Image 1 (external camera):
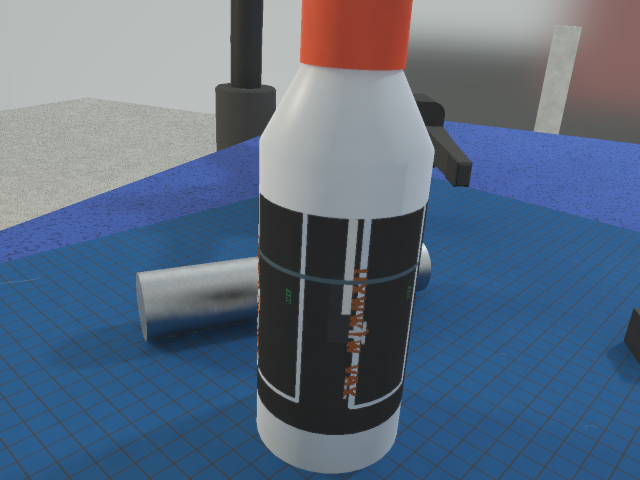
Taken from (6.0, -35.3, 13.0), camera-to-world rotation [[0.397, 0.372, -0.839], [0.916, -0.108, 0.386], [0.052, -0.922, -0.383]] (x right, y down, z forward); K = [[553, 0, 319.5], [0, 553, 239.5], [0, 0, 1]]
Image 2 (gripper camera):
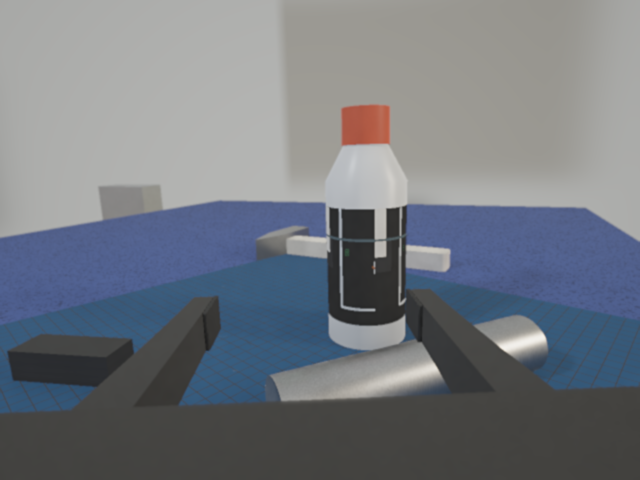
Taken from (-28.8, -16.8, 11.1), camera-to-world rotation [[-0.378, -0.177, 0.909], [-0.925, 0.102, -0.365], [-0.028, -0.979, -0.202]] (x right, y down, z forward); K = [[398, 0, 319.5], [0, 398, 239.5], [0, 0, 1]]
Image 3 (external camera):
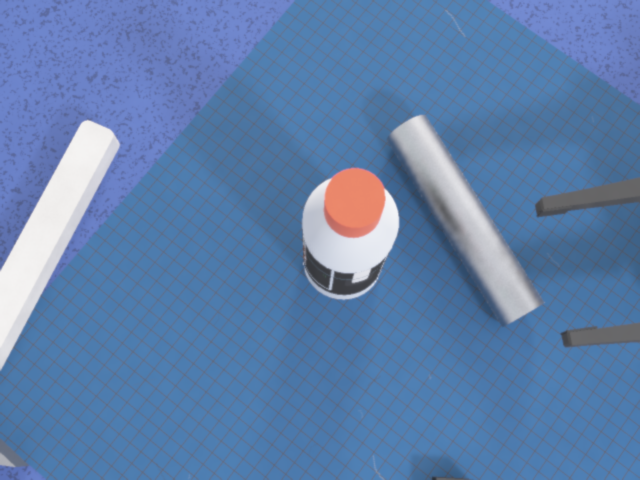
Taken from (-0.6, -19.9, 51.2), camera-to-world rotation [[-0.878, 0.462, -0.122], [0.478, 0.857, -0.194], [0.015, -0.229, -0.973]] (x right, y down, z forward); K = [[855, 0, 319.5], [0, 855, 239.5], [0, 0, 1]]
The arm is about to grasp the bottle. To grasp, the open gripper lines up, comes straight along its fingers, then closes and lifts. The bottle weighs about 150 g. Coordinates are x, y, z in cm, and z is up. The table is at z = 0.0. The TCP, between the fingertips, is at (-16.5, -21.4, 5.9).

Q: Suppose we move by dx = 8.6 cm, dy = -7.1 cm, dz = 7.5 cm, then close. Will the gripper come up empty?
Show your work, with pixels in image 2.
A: Open fingertips: (313, 116) and (426, 113)
Their height above the table: 13.4 cm
Way in: clear.
The fingers overlap it by 1.2 cm from their tips.
Width at the pads: 2.7 cm
Once gripped, the pads press on it about 10° from head-on.
Weight: about 150 g
Center of mass: (366, 242)
The pads can hold that.
Answer: No.

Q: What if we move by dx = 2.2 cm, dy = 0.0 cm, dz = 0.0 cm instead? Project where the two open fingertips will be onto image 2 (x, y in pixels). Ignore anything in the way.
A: (211, 293) and (374, 287)

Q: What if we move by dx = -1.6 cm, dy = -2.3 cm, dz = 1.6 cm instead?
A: (295, 270) and (493, 263)

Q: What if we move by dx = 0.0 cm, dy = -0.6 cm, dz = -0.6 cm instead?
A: (238, 325) and (419, 318)

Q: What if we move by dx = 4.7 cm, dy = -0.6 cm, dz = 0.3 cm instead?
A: (217, 269) and (358, 264)
